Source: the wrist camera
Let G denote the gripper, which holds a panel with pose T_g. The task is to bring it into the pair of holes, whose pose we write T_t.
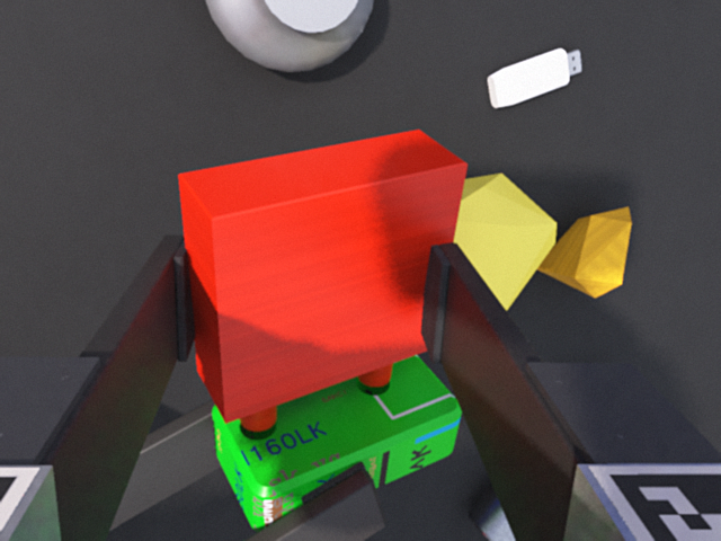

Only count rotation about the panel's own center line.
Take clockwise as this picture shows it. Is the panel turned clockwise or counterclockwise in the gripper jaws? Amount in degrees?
27 degrees counterclockwise
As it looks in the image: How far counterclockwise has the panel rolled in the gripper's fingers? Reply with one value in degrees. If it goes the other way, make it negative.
27
